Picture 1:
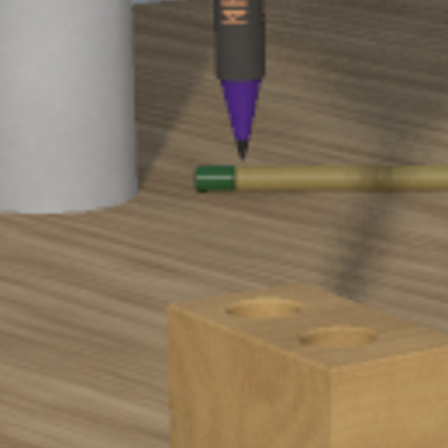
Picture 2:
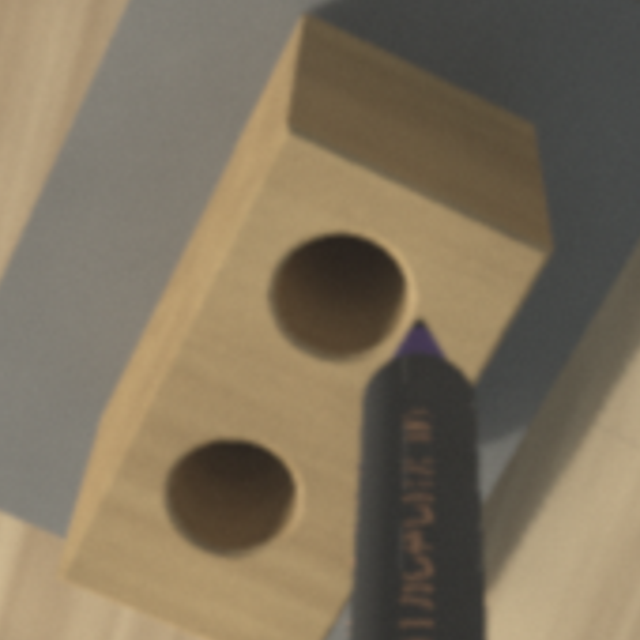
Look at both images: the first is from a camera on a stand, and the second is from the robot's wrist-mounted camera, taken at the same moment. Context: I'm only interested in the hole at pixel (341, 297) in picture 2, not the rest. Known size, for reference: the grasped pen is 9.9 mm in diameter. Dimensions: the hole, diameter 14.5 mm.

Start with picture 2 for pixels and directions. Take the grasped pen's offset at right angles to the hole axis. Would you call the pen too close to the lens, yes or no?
Yes
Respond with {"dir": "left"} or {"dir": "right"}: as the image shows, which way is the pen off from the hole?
{"dir": "right"}
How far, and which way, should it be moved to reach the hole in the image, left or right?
7.9 mm left
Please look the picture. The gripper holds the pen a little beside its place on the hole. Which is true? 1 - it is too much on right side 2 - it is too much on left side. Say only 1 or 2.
1
